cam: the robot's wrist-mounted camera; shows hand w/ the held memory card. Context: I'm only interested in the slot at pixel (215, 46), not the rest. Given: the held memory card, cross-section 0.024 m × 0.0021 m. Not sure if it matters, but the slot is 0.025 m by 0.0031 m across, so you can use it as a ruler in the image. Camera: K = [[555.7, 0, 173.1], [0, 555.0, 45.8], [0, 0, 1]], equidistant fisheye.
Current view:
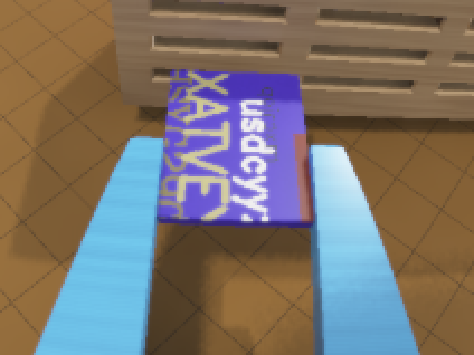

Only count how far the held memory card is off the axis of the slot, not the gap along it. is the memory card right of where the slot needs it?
yes

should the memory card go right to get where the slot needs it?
no

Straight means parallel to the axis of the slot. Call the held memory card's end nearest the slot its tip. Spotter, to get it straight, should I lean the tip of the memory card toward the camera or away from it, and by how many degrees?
Toward the camera, 5°

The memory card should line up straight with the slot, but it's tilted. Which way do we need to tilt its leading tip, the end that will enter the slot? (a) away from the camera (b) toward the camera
b

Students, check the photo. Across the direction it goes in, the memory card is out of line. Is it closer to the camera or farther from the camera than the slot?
Farther

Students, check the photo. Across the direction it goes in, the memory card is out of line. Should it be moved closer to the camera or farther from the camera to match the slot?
Closer

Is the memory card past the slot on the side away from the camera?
Yes
